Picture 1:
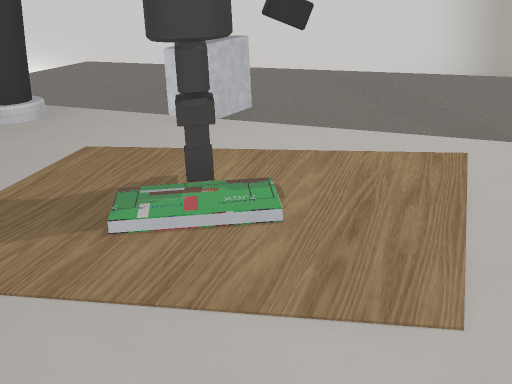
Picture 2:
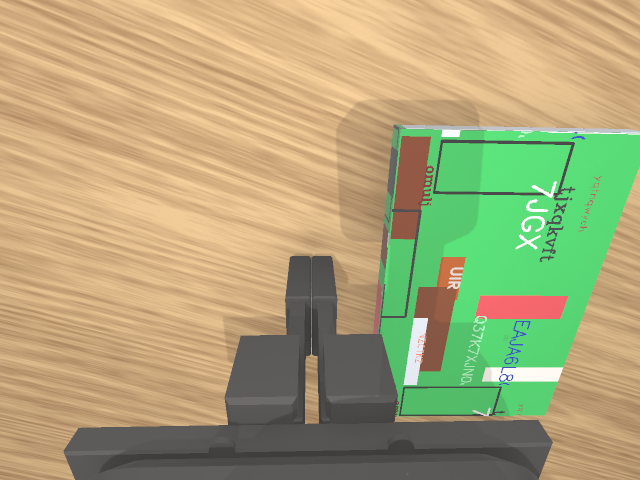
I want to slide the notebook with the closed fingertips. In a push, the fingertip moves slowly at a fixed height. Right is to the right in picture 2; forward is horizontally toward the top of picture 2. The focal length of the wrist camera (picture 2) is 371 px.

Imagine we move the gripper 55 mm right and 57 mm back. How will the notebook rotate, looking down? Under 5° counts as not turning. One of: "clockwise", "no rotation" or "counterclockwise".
counterclockwise

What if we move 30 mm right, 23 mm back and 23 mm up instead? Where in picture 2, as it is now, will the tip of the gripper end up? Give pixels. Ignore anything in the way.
(395, 368)

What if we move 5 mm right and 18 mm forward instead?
(323, 240)
